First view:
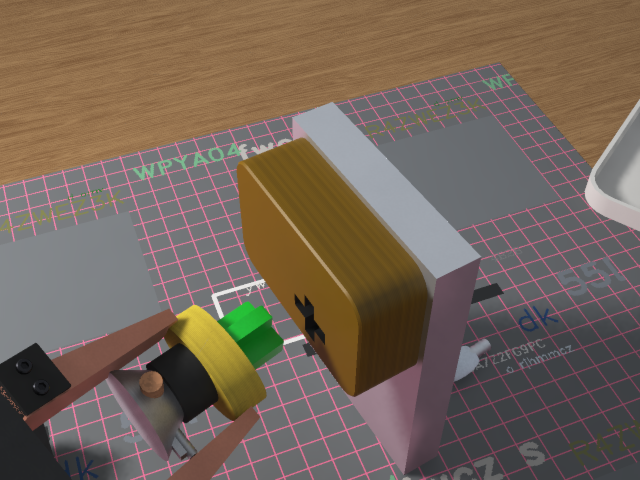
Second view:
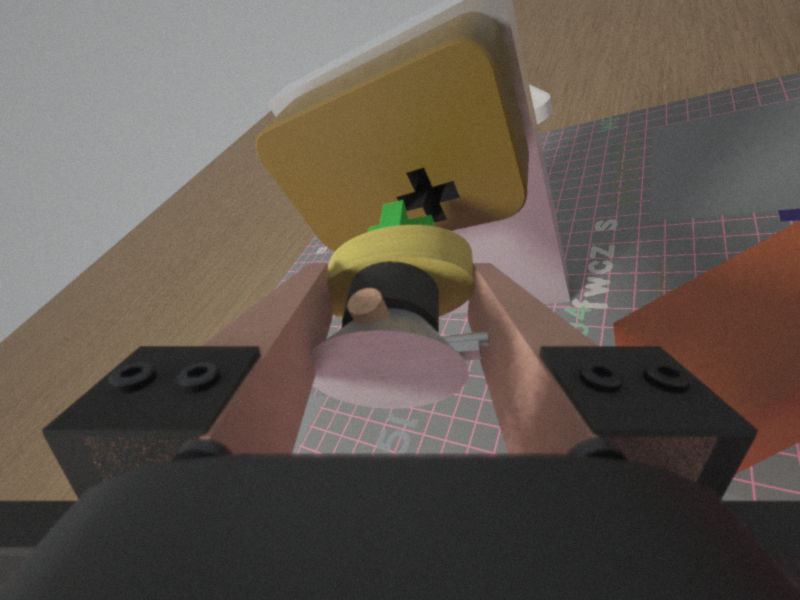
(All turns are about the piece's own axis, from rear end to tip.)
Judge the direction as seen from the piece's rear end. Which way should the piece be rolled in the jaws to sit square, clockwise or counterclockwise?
clockwise
